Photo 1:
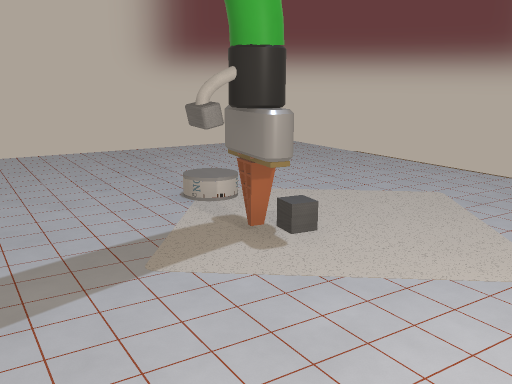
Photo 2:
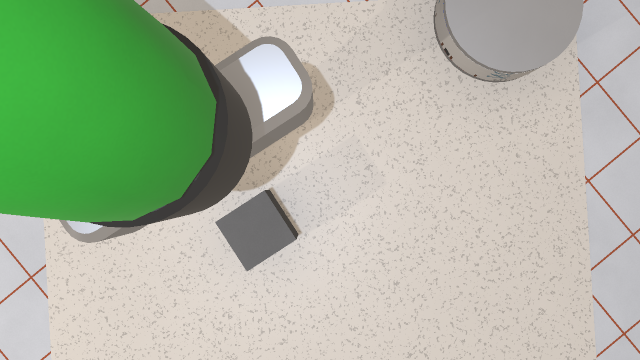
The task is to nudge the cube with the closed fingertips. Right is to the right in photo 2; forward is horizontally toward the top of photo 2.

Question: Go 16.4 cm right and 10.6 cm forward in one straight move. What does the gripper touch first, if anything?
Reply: The can
